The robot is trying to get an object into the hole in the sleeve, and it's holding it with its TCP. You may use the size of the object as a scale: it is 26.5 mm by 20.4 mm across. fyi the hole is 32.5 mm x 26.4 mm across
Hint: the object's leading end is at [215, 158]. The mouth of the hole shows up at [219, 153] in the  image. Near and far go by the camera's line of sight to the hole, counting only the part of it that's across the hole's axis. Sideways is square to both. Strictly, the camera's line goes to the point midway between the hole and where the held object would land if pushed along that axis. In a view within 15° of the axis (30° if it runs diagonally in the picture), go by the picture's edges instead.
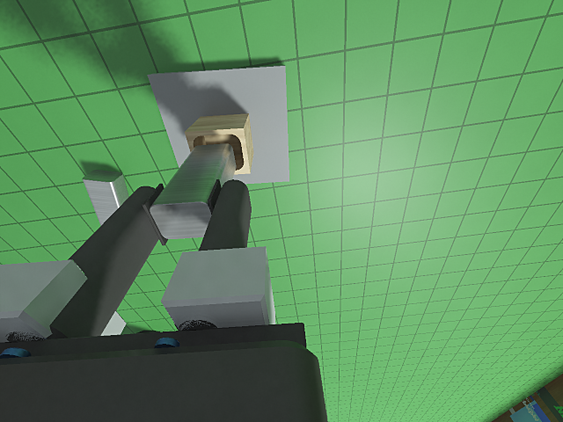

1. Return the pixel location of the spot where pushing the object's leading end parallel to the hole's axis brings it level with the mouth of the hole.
[216, 157]

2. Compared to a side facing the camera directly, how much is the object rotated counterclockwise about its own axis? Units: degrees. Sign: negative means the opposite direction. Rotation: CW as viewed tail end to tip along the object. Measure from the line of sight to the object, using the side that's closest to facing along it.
36

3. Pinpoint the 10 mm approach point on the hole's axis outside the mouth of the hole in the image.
[216, 159]

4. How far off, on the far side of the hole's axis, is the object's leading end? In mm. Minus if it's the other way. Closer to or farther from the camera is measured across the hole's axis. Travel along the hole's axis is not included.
4

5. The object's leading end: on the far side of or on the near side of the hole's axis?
Far side

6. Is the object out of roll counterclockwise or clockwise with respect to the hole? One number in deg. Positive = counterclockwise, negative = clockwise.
1

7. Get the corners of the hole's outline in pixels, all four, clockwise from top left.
[190, 136], [239, 133], [245, 169], [200, 172]

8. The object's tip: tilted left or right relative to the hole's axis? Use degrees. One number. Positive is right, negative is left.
0

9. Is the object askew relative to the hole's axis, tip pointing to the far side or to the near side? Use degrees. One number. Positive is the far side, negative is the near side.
-1

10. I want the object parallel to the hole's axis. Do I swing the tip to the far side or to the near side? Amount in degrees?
1 deg to the far side
